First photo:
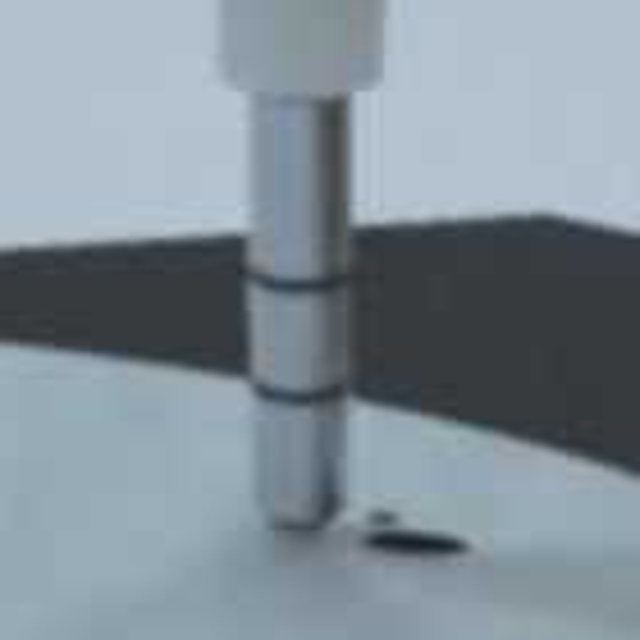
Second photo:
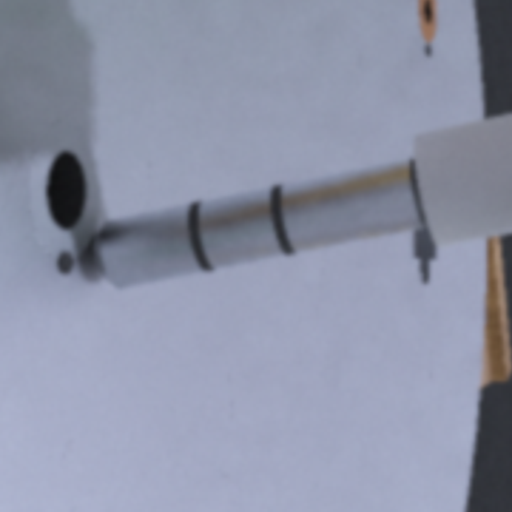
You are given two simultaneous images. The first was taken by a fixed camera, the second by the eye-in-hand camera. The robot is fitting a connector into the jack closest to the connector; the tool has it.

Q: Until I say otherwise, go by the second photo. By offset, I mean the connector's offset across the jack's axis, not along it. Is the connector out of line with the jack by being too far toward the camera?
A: No
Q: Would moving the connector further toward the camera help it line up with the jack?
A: Yes
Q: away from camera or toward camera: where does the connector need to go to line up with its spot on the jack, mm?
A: toward camera, 5.6 mm
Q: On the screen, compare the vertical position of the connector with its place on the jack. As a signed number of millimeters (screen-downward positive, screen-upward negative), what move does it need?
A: -5.9 mm
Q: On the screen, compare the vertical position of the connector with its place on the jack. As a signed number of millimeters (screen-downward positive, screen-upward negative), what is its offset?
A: +5.9 mm
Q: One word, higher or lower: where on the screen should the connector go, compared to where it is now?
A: higher
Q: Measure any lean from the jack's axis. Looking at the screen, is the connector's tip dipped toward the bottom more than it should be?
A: Yes
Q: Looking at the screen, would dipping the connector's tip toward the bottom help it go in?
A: No
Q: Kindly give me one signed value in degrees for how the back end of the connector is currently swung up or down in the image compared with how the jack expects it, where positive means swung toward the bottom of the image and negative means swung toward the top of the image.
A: -11°
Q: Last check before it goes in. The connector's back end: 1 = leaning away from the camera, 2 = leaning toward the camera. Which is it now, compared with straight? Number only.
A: 1
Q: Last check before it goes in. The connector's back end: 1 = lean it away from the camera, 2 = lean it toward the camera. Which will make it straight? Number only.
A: 2
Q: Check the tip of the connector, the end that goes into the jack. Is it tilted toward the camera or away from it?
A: Toward the camera
